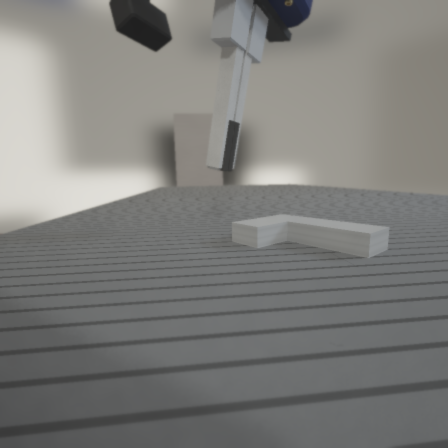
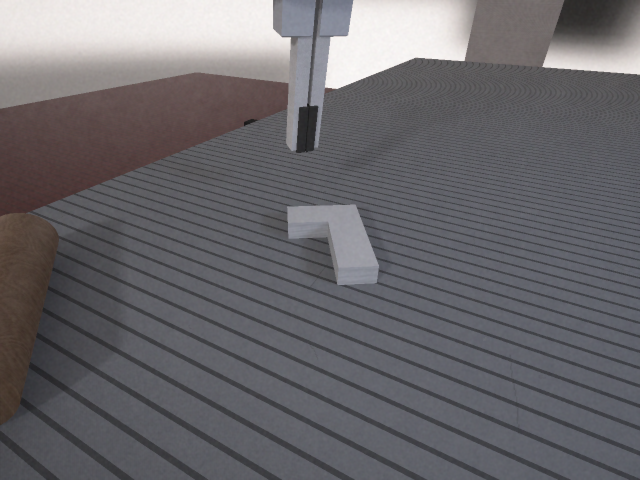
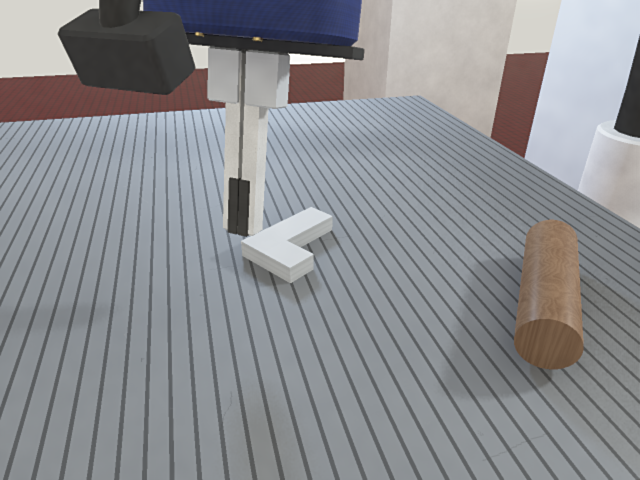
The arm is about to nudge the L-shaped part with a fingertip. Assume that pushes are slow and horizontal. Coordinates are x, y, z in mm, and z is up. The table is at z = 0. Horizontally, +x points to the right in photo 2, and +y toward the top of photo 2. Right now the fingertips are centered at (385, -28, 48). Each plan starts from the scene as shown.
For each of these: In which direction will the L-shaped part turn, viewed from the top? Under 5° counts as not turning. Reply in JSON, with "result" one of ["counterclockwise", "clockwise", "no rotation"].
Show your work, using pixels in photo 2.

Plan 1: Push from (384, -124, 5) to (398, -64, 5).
Center of mass: (336, 234)
Path: (294, 270) to (317, 220)
Looking along the push, its line passes 17 mm left of the center of mass.
Pushing on the left turns it clockwise.
Answer: {"result": "clockwise"}

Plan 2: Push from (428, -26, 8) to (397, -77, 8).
Center of mass: (336, 234)
Path: (355, 194) to (316, 225)
Looking along the push, its line passes 16 mm right of the center of mass.
Pushing on the right turns it counterclockwise.
Answer: {"result": "counterclockwise"}

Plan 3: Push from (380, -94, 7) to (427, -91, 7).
Center of mass: (336, 234)
Path: (290, 240) to (361, 238)
Looking along the push, its line passes 7 mm right of the center of mass.
Pushing on the right turns it counterclockwise.
Answer: {"result": "counterclockwise"}

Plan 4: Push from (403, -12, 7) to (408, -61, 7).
Center of mass: (336, 234)
Path: (324, 188) to (331, 216)
The line of the push goes through the center of mass.
That leaves almost no lever to turn it.
Answer: {"result": "no rotation"}

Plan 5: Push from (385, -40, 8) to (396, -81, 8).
Center of mass: (336, 234)
Path: (302, 202) to (314, 229)
Looking along the push, its line passes 13 mm right of the center of mass.
Pushing on the right turns it counterclockwise.
Answer: {"result": "counterclockwise"}

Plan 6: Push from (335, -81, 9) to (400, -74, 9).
Center of mass: (336, 234)
Path: (226, 226) to (321, 223)
Looking along the push, its line passes 12 mm left of the center of mass.
Pushing on the left turns it clockwise.
Answer: {"result": "clockwise"}
